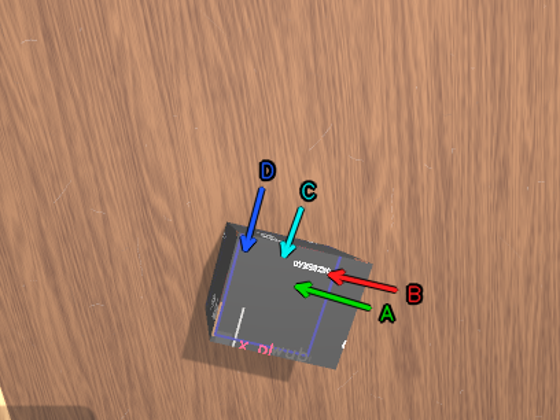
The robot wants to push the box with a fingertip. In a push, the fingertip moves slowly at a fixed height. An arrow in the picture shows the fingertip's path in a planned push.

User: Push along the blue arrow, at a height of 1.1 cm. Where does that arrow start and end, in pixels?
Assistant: From [261, 189] to [245, 249]

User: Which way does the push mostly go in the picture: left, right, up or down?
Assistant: down

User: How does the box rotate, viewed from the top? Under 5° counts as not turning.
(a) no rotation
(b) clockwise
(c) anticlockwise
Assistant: c
